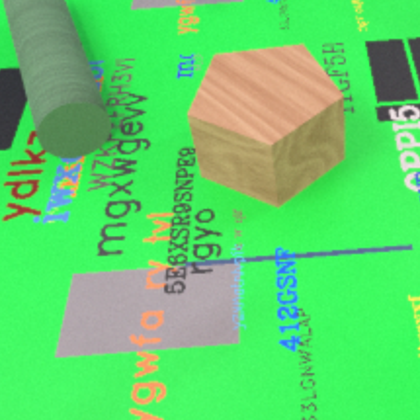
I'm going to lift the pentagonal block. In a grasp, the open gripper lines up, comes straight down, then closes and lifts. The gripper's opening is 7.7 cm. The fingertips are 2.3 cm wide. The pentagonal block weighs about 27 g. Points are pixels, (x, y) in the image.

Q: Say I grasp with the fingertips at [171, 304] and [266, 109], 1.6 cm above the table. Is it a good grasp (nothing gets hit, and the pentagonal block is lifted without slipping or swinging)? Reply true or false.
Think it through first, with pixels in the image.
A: Way in: a finger hits the pentagonal block at [240, 61].
Answer: false
